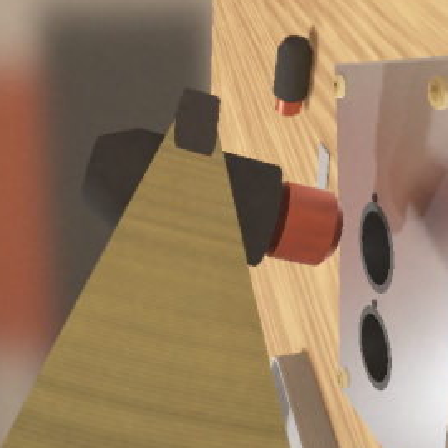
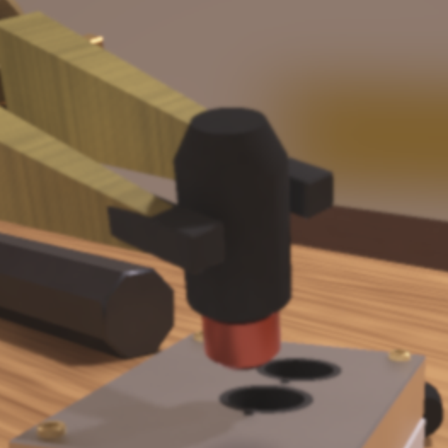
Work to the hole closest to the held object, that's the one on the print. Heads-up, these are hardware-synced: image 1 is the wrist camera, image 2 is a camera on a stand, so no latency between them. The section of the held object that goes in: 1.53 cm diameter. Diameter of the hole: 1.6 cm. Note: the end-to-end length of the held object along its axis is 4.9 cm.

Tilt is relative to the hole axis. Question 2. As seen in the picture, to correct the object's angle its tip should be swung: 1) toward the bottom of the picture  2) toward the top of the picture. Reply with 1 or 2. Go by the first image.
2

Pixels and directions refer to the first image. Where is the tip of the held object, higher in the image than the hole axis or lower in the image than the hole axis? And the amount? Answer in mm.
Higher, 4 mm

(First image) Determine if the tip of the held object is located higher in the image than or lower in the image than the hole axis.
Higher

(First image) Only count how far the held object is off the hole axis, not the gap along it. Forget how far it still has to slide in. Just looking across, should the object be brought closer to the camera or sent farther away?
farther away

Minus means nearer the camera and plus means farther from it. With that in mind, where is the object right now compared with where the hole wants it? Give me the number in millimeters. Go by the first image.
-5 mm
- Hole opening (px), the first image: (375, 248)
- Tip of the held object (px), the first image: (333, 231)
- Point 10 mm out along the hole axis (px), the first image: (329, 253)
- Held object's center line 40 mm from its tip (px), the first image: (133, 181)
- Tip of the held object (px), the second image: (243, 355)
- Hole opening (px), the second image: (266, 398)
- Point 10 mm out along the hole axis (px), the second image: (266, 351)
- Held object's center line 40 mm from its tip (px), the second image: (231, 166)
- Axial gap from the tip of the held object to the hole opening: 10 mm
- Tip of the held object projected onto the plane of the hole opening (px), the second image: (242, 404)
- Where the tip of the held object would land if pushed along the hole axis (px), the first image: (381, 225)

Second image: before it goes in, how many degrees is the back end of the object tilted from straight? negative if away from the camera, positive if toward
+18°

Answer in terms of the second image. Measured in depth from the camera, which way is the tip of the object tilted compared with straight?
Away from the camera
